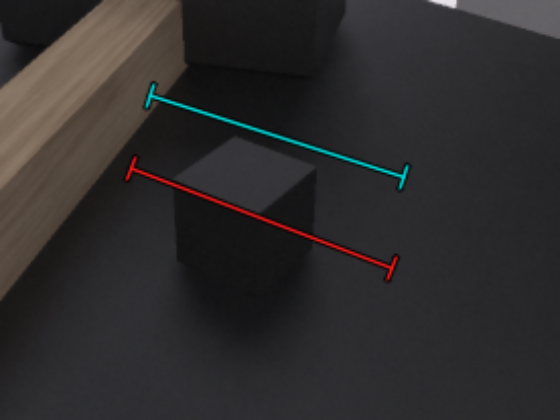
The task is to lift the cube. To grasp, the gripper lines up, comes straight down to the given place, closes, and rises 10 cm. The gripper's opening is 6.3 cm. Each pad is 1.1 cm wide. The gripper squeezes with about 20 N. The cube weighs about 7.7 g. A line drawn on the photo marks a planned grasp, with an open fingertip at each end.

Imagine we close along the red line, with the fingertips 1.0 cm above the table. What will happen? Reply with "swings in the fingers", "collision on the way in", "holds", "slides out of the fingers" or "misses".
holds
